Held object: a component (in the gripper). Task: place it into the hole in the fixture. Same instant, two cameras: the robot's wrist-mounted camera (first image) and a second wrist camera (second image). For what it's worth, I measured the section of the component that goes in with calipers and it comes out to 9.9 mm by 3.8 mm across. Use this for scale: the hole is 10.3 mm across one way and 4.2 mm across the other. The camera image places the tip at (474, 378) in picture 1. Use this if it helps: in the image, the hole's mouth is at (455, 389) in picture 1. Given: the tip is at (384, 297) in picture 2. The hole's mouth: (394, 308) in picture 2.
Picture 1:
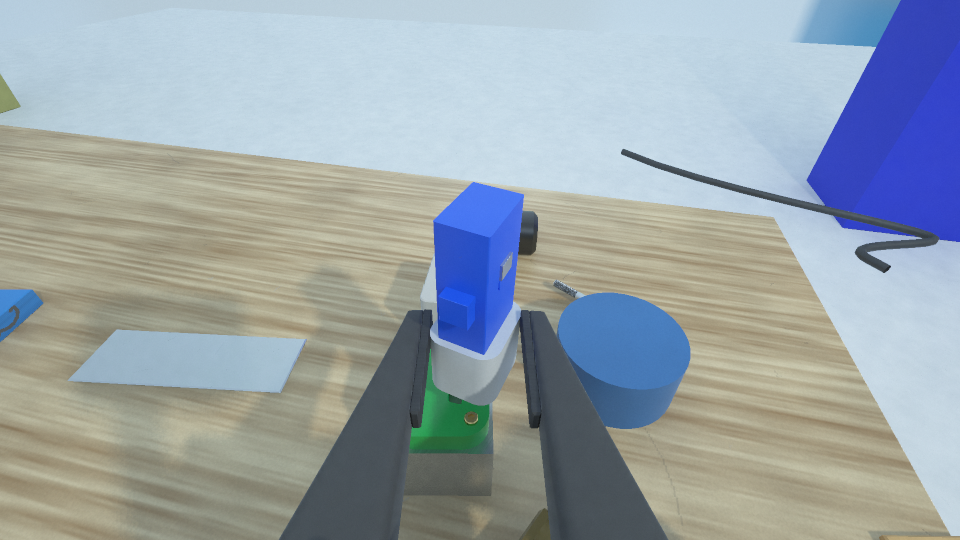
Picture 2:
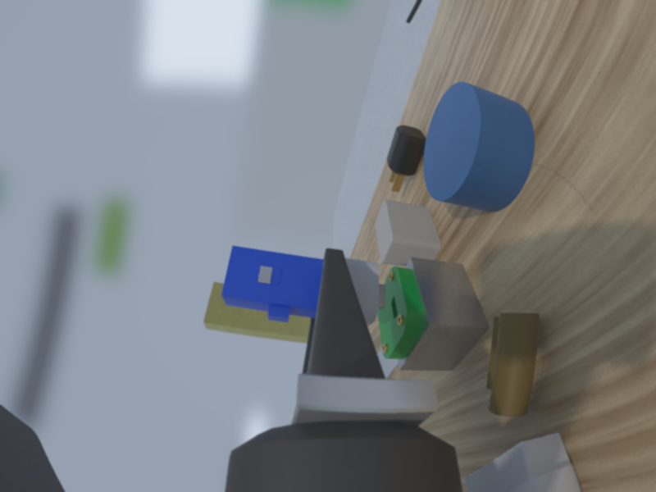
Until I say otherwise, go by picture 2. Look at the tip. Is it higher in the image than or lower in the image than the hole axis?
Higher
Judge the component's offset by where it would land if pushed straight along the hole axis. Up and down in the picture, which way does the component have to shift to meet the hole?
Down
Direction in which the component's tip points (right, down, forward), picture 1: [-0.03, 0.79, 0.62]
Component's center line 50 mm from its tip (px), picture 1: (479, 246)
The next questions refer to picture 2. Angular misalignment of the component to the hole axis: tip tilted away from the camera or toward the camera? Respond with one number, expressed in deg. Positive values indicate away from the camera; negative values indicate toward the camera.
0.7
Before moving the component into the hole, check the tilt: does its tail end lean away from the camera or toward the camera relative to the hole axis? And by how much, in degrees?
Toward, 0.7 degrees
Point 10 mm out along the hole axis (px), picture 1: (454, 369)
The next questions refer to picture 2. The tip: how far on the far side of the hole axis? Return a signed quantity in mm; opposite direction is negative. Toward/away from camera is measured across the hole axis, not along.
-4.7
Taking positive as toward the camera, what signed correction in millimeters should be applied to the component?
-4.7 mm
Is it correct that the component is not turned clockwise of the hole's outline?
No
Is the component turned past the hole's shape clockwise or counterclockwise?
clockwise
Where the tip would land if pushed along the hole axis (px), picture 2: (399, 299)
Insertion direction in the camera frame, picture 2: [0.99, 0.14, 0.11]
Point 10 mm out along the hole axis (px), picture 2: (371, 305)
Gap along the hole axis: 6.4 mm
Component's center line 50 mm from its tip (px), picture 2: (256, 280)
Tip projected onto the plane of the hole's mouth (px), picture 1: (474, 390)
